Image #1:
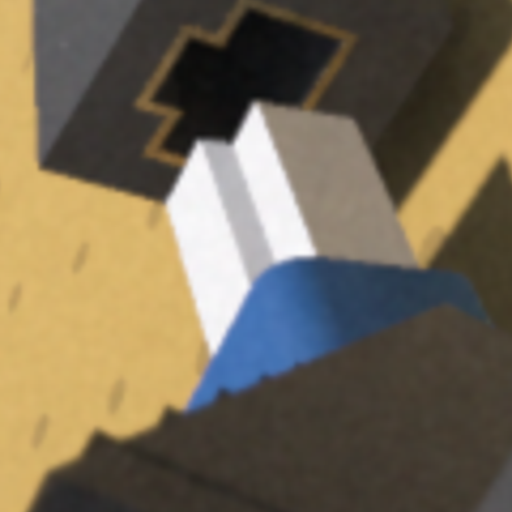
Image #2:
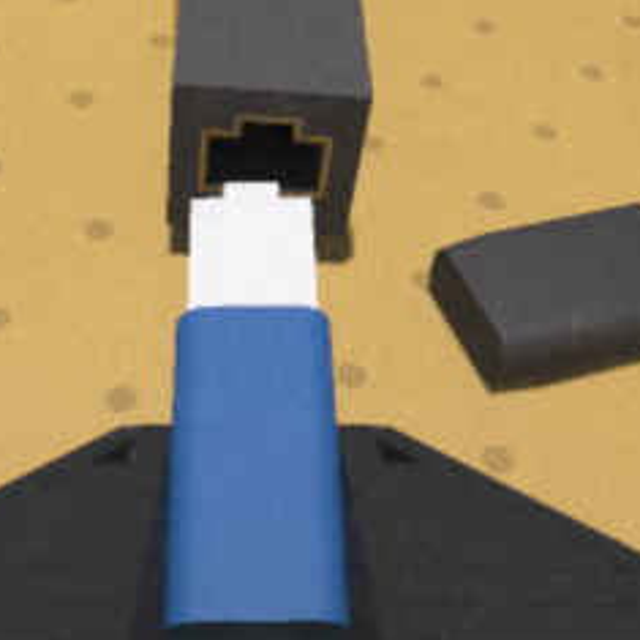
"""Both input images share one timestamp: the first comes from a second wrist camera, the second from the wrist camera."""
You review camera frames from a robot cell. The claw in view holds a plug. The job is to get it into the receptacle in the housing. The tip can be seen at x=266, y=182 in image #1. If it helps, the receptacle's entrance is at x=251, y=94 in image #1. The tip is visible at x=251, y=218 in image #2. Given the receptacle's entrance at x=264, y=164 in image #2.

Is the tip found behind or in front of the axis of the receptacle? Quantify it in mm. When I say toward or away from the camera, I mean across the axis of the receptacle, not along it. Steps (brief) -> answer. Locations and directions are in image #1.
Image #1: tip at x=266, y=182, receptacle at x=251, y=94
Image #2: tip at x=251, y=218, receptacle at x=264, y=164
Let g be the gap along the axis, d the offset away from image #1's camera, and s the offset to the right in image #1
s ≈ -0.2 mm
In image #1 it looks 5.5 mm out along the axis: 0.59 g + 0.81 d = 5.5
In image #2 it looks -1.3 mm across the axis (right is positive): -0.85 d + 0.53 s = -1.3
Solving: g = 7.4 mm, d = 1.4 mm
=> 1.4 mm behind

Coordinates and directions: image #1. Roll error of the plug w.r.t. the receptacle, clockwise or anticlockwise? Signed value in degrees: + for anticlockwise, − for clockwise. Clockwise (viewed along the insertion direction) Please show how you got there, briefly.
Across its tip, its midline runs from x=199, y=172 to x=329, y=191
Matched to the receptacle, that would run from x=202, y=167 to x=326, y=195
So it's rolled about 5° anticlockwise
=> 5

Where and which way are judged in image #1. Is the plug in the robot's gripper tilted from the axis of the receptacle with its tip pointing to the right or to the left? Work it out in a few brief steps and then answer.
Tip at x=266, y=182
10 mm back along its center line: x=306, y=289
If it were straight, that would be at x=288, y=288
The difference has a component of 17.8 px to the right
At about 17.96 px/mm, that's 17.8 / 17.96 = 1.0 mm
Its tail end leans asin(1.0 / 10) = 6° that way, so its tip points to the left
=> Left
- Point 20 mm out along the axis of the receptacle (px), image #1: x=294, y=300
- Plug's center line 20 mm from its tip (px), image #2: x=253, y=393
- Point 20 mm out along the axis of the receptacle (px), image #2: x=265, y=310
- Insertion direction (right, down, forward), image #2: [0.00, -0.71, 0.70]
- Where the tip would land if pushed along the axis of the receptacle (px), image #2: x=251, y=169
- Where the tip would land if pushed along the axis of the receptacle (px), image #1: x=251, y=112

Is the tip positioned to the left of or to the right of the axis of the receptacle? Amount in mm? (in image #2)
1.3 mm left

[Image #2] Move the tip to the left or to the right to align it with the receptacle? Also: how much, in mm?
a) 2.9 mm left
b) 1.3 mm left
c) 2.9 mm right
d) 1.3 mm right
d

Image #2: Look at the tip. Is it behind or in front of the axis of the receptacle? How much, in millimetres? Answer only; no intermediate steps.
0.6 mm behind
